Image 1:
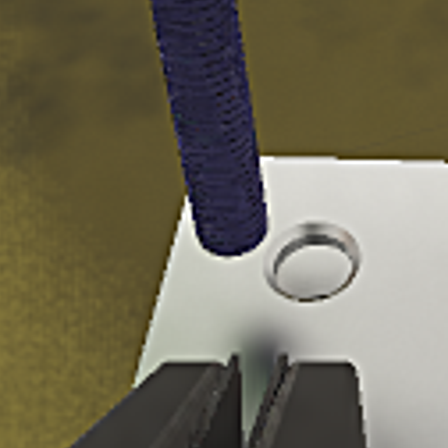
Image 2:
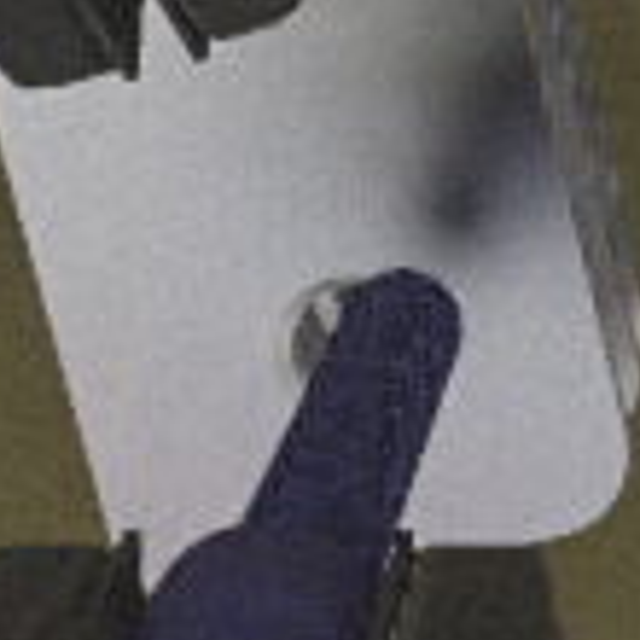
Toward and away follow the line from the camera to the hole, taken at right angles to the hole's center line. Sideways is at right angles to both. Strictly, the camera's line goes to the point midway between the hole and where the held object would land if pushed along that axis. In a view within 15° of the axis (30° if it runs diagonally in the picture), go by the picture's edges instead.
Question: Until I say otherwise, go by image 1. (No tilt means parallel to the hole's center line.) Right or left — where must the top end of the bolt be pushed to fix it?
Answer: It must be pushed to the left.

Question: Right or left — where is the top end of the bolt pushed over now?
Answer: It is pushed over to the right.

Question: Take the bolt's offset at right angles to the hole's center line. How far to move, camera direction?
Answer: 3 mm away from the camera.

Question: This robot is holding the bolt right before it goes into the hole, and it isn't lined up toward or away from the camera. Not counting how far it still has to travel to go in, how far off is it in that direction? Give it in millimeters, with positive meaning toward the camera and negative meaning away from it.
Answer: +3 mm

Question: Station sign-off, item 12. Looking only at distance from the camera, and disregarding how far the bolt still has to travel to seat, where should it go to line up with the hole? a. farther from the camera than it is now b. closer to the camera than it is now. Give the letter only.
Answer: a

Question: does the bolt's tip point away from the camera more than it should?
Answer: no

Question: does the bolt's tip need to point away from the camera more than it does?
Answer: yes

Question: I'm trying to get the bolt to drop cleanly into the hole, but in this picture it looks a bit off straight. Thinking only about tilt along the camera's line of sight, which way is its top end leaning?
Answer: Away from the camera

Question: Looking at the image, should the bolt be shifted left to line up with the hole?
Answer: No

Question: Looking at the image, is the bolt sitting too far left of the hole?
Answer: Yes
